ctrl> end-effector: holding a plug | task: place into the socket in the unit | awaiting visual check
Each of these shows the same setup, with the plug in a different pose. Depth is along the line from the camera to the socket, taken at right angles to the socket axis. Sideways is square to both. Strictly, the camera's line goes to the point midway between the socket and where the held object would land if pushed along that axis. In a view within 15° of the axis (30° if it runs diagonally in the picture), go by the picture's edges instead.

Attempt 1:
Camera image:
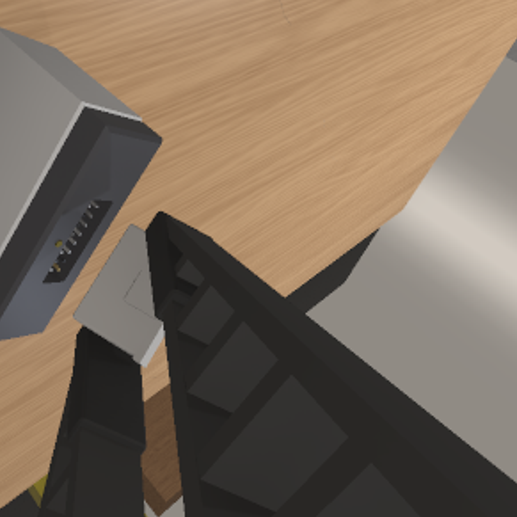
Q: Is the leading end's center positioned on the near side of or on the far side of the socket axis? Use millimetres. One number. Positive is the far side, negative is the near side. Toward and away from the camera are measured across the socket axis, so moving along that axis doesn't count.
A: 0

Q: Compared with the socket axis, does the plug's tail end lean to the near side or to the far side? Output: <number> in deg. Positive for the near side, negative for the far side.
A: -6.6

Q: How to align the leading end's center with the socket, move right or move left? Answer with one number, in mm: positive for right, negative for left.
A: 0

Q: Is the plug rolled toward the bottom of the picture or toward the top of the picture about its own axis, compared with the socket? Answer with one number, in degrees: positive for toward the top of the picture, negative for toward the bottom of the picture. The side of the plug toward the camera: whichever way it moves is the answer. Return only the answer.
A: 29.9

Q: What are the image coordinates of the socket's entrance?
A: [77, 242]

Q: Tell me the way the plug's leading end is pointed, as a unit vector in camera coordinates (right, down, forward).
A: [-0.83, -0.44, 0.35]

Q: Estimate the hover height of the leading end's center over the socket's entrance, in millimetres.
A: 12

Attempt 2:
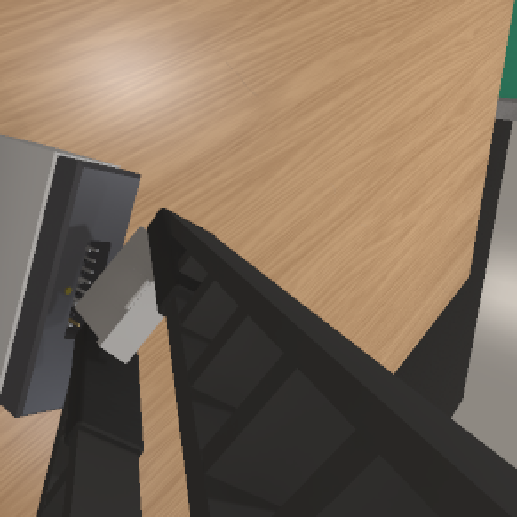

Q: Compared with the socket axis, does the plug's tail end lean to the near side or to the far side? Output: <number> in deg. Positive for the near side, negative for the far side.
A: 17.0

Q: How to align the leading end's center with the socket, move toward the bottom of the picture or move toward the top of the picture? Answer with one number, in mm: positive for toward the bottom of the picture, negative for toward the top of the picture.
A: 7

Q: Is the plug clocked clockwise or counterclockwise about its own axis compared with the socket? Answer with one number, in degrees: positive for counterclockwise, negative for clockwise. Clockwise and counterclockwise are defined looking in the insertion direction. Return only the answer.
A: -25.3

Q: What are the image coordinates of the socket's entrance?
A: [87, 290]

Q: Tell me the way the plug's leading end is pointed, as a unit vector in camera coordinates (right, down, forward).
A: [-0.40, -0.28, 0.87]

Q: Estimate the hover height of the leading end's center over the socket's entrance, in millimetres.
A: 7

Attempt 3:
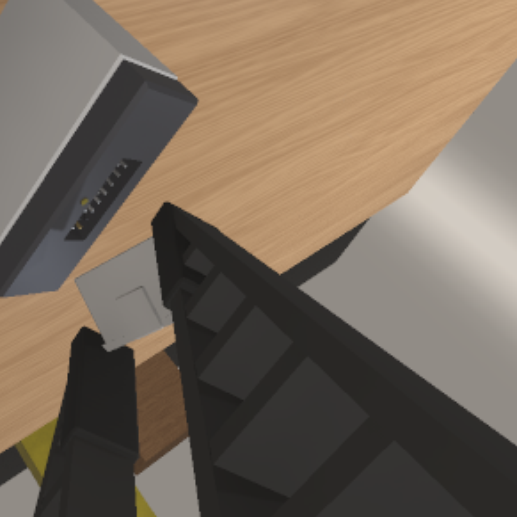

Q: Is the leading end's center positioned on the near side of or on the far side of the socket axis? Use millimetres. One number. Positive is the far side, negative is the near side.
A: 2

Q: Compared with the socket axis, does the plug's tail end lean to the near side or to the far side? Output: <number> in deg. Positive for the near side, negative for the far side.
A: -20.7

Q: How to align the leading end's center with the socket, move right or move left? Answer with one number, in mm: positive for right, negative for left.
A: 5

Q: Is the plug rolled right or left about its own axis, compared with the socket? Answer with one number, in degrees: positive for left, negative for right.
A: 0.0

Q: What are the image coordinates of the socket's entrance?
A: [102, 201]

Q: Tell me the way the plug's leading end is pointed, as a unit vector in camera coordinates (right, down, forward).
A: [-0.46, -0.88, 0.10]

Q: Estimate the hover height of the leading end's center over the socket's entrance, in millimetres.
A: 13

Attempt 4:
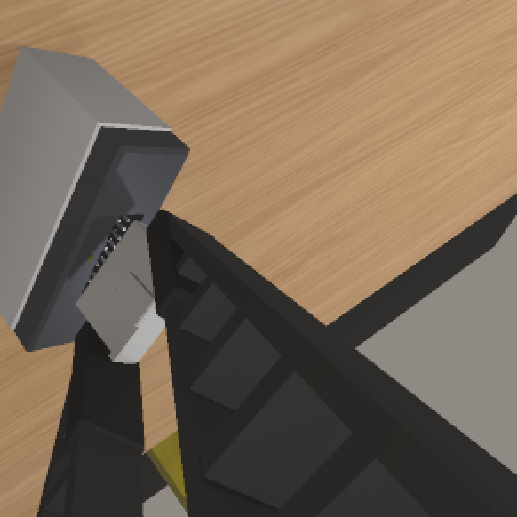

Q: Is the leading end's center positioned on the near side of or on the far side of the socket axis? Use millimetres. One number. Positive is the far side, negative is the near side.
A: -3

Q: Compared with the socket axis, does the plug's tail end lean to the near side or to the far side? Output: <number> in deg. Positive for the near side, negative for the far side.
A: 5.1

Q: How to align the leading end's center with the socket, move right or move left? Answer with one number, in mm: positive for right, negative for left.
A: 1

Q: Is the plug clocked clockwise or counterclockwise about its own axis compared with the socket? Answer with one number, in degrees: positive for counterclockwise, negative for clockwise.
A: -17.4

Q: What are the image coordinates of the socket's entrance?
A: [111, 255]

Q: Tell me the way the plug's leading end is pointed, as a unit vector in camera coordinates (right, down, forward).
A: [-0.53, -0.55, 0.65]

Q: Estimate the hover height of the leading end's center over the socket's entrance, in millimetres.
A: 5

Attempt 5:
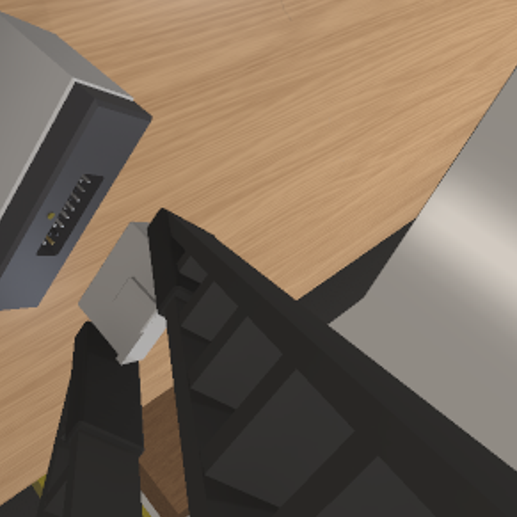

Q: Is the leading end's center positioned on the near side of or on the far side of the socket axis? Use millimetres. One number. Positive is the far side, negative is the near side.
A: 0

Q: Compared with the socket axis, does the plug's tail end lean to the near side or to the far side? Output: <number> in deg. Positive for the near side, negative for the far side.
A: 0.0

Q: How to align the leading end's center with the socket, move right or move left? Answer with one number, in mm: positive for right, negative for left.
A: 0

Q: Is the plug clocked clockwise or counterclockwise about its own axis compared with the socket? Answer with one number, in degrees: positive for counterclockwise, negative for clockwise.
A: 0.0

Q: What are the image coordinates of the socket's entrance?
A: [69, 216]

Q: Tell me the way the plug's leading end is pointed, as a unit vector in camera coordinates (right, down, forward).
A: [-0.60, -0.61, 0.52]

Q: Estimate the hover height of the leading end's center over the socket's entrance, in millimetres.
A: 19

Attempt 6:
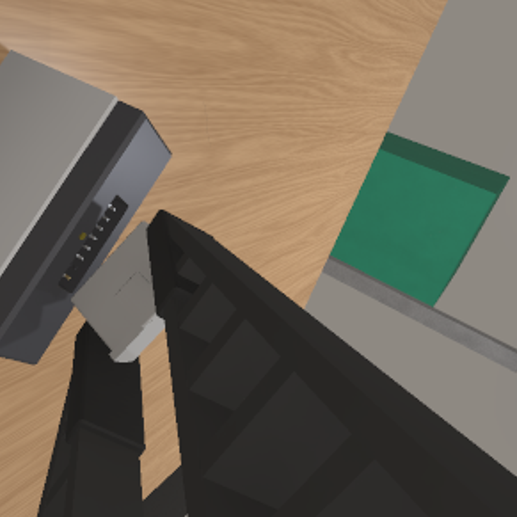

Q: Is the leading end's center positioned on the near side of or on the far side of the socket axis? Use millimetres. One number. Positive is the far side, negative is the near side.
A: 2

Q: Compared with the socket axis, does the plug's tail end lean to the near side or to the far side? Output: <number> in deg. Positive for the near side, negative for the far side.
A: 1.2

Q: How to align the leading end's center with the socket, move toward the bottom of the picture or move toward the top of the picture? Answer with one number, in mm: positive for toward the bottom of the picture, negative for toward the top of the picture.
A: -1

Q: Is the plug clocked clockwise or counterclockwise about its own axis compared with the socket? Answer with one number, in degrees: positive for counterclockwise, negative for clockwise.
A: 4.3

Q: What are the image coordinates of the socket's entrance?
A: [94, 244]

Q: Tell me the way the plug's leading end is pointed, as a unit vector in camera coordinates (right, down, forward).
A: [-0.60, -0.61, 0.52]

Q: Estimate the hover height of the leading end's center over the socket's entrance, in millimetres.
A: 6

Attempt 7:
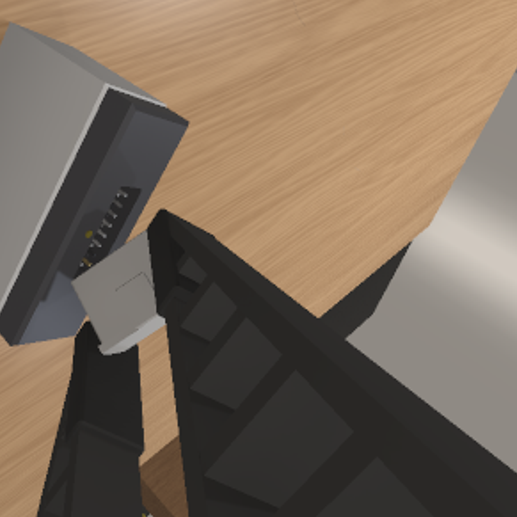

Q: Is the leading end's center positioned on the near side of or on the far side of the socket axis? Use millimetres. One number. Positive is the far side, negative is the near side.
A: 3

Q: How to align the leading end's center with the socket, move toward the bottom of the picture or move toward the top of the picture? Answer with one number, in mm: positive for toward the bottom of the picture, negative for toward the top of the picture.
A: -2

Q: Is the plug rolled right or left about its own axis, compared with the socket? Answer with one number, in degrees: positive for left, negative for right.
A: -20.4

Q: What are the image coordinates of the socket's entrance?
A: [107, 234]

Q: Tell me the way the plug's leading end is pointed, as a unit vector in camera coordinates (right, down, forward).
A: [-0.45, -0.77, 0.44]

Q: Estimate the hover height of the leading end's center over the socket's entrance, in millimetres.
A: 5

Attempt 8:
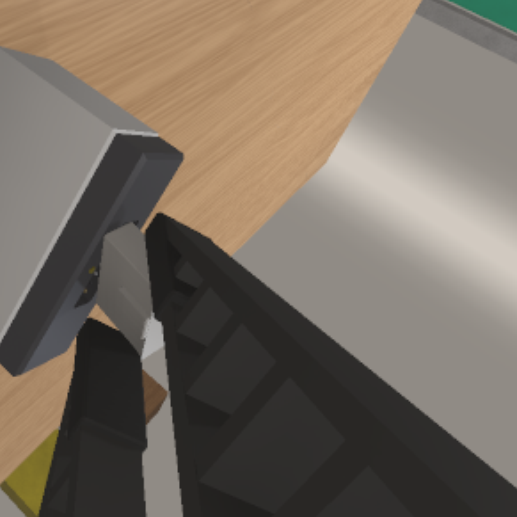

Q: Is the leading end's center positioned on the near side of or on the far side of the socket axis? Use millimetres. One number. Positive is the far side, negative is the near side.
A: -2

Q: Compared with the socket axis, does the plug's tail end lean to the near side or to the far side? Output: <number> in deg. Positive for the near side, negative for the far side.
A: 10.4

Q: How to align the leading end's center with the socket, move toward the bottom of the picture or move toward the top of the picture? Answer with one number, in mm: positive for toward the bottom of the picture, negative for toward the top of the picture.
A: 1

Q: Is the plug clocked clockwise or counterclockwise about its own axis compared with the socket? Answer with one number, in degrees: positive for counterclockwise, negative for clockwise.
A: 31.6

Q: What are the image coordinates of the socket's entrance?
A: [106, 264]

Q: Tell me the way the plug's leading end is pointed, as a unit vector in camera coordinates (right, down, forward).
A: [-0.60, -0.61, 0.52]

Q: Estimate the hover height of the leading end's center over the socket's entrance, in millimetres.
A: 2
